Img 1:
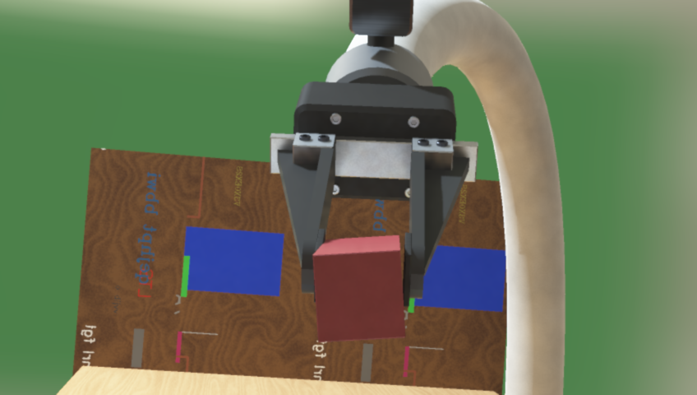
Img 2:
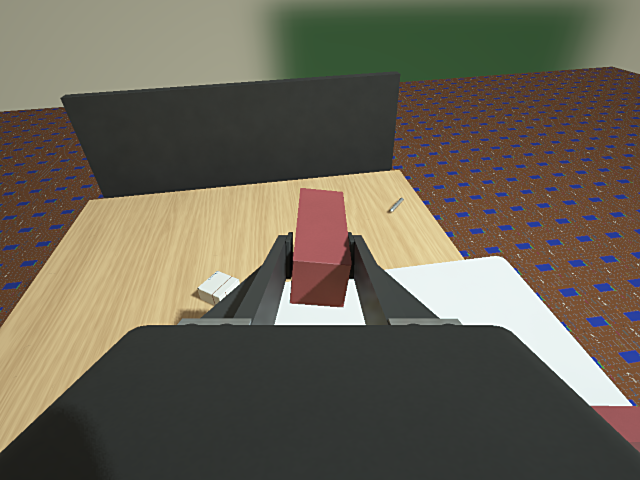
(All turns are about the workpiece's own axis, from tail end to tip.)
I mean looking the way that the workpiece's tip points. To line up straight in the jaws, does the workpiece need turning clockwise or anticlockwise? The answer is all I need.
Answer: anticlockwise
